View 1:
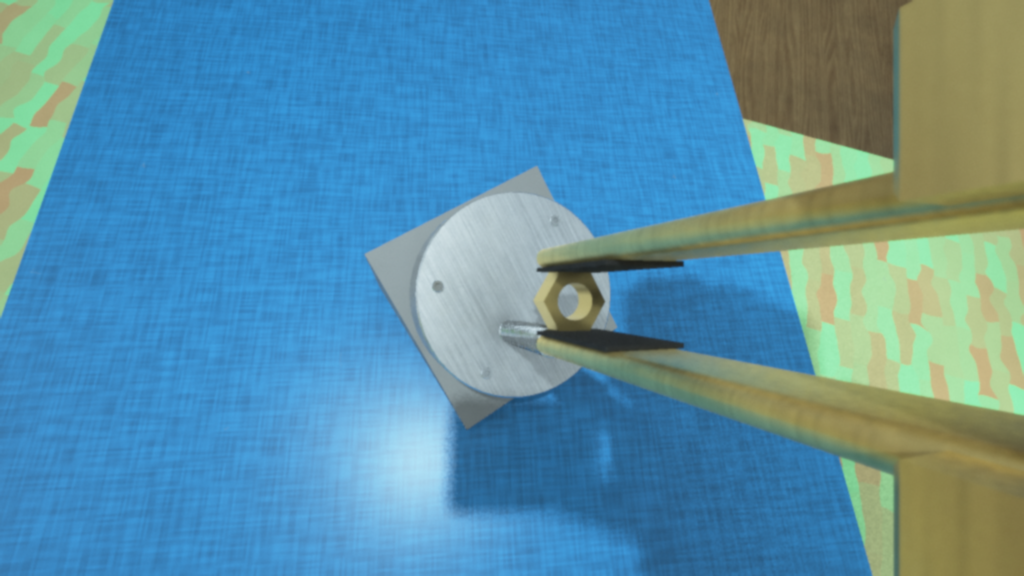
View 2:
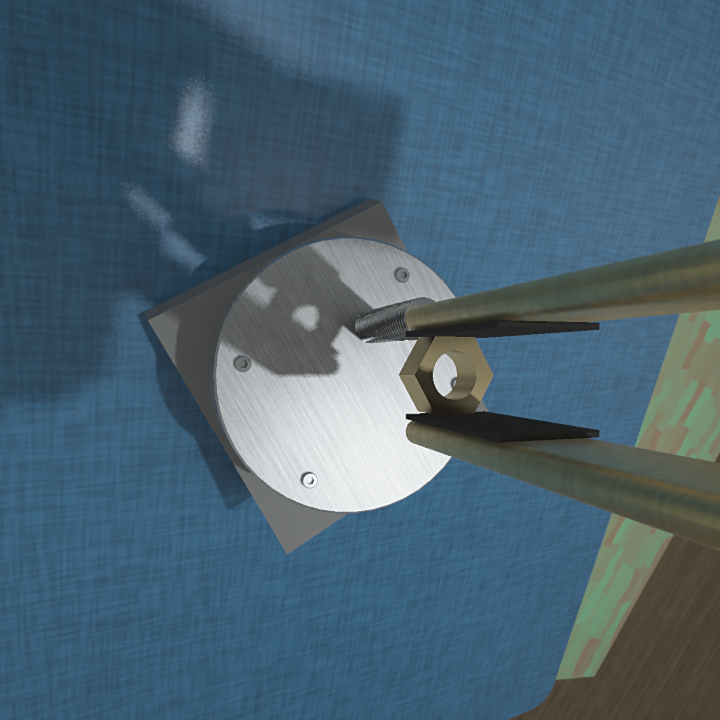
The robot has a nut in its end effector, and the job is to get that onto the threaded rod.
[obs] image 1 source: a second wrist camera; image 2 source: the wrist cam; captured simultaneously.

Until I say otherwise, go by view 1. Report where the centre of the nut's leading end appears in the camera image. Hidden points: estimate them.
[562, 300]

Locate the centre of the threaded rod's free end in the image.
[552, 342]

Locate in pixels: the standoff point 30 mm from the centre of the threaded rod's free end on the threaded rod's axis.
[603, 356]

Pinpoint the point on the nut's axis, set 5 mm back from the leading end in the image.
[569, 301]

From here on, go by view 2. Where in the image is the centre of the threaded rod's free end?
[425, 317]

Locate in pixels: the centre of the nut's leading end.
[436, 374]

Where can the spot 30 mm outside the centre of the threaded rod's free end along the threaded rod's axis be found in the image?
[492, 306]

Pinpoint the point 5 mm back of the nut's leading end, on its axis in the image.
[447, 375]

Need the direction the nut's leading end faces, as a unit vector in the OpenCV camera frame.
[-0.35, 0.01, 0.94]

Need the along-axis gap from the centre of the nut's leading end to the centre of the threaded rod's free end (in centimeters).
0.66 cm

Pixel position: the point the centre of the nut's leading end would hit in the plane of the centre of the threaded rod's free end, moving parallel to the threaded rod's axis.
[424, 374]

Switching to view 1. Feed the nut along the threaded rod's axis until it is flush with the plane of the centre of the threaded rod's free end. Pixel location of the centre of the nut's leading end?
[553, 299]

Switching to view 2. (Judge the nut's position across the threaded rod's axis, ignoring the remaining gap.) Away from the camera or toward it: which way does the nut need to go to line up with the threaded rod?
away

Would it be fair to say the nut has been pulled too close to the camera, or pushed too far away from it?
pulled

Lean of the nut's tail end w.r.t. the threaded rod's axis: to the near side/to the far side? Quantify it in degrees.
far side, 1.9 deg

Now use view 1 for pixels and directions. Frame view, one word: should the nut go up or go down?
down

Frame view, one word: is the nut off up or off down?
up

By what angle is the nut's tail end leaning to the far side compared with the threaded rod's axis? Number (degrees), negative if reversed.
-1.7
